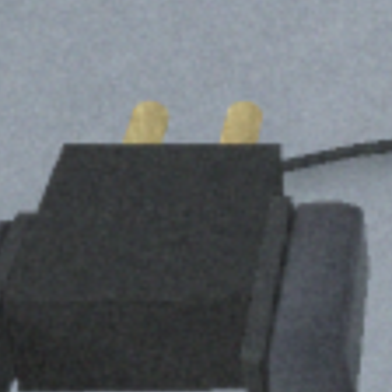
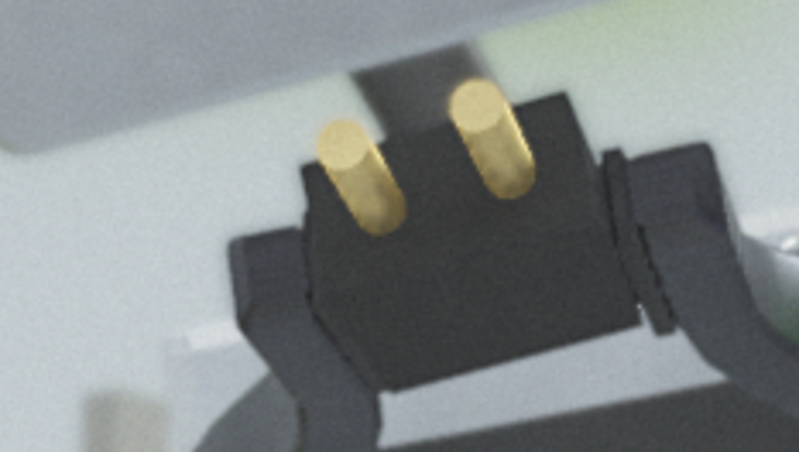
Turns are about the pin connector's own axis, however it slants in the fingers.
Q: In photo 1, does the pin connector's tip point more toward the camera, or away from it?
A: Away
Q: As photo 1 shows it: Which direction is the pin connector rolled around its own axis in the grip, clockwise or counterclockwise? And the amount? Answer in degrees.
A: 4° clockwise
